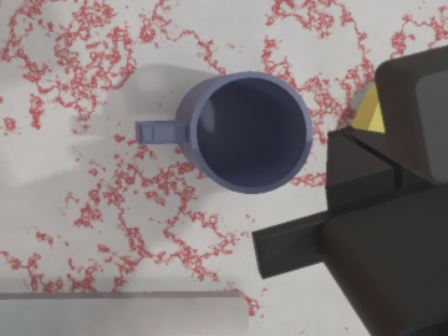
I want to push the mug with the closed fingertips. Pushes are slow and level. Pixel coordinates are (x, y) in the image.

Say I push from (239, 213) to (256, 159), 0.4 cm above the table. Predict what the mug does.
It slides, and turns counterclockwise by about 20° (seen from above).
